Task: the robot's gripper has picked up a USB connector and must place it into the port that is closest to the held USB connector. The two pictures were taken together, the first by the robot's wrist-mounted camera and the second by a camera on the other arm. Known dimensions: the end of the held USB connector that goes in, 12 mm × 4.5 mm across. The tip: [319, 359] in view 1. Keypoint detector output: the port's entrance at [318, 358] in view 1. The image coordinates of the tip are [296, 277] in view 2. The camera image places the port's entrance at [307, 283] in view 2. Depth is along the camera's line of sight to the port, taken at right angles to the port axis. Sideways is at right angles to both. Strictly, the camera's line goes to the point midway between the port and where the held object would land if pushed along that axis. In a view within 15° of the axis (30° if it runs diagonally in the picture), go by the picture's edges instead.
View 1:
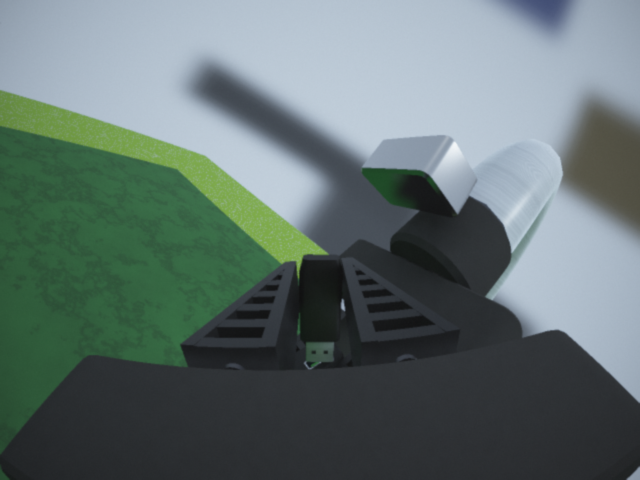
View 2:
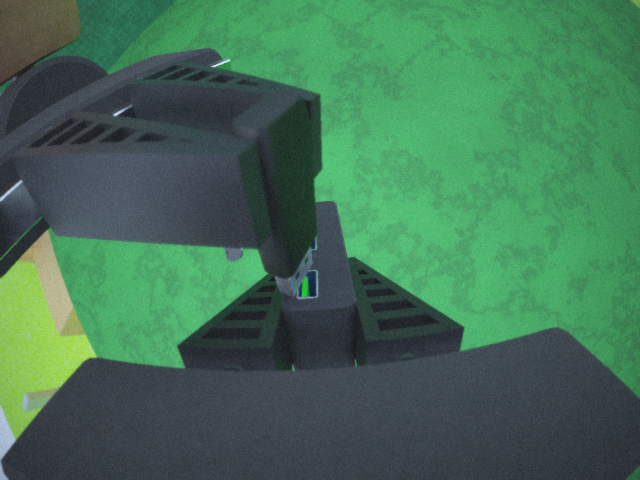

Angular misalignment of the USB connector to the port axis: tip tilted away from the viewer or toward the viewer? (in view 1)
Toward
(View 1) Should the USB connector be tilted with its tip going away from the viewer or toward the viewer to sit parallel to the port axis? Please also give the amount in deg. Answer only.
4.2° away
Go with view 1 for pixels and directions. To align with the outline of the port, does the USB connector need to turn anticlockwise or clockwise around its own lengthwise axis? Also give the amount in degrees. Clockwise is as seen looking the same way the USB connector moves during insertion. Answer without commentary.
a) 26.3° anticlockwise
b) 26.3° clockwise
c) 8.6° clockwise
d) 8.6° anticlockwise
a
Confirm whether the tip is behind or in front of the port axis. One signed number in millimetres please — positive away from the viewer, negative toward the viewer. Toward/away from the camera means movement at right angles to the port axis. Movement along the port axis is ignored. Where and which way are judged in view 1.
-2.9
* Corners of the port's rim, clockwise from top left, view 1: [305, 362], [327, 348], [332, 354], [309, 369]
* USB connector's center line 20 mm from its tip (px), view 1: [320, 321]
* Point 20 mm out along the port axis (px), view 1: [302, 330]
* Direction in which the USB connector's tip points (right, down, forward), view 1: [-0.01, 0.97, 0.24]
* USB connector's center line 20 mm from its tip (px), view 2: [287, 228]
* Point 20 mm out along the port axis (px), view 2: [300, 216]
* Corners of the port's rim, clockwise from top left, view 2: [299, 271], [316, 270], [316, 296], [298, 297]
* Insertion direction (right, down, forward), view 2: [0.07, 0.90, 0.43]
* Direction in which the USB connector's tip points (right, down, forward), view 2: [0.03, 0.66, 0.75]
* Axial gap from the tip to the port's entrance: 2.5 mm
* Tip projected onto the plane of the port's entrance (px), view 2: [297, 284]
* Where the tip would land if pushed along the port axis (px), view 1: [321, 362]
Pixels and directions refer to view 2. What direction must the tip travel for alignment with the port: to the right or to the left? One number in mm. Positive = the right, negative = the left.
+2.9
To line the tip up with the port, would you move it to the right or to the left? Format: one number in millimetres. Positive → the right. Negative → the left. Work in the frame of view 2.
+2.9
